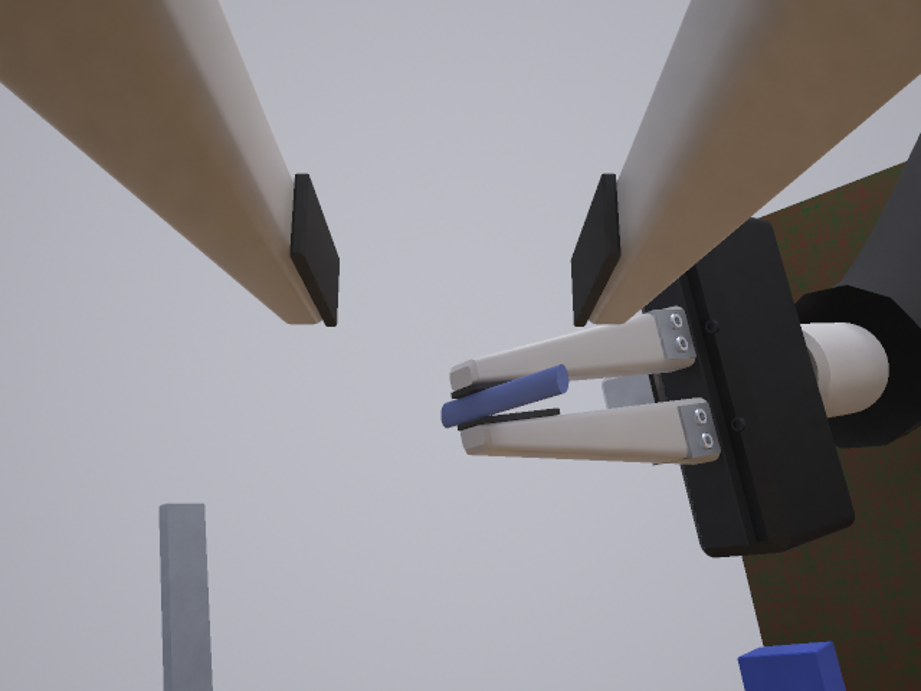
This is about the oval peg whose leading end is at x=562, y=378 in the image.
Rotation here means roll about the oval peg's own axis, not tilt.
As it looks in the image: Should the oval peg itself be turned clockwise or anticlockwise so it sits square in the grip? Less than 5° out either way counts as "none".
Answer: Anticlockwise
